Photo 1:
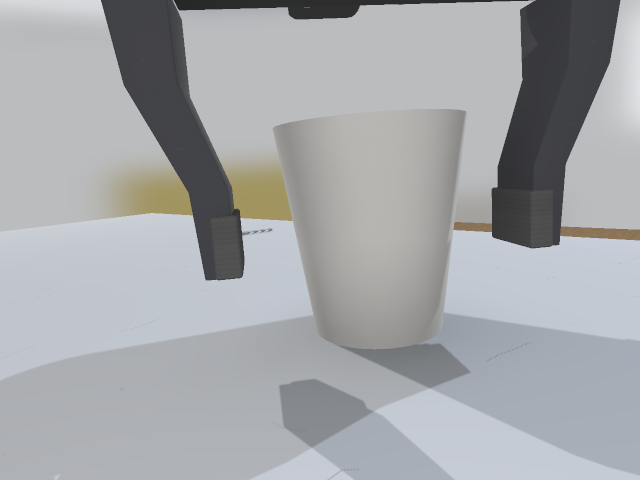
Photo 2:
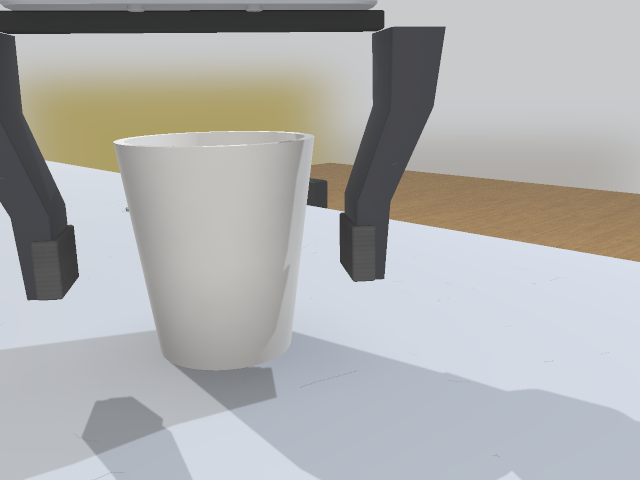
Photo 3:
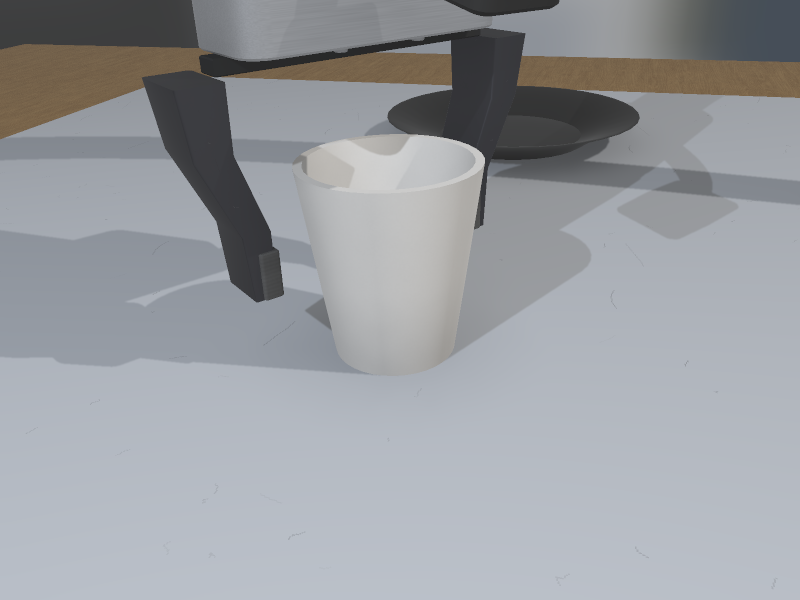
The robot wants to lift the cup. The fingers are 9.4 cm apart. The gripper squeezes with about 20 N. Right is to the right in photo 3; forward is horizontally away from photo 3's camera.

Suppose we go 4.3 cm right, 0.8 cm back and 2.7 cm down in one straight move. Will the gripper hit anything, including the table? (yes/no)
yes
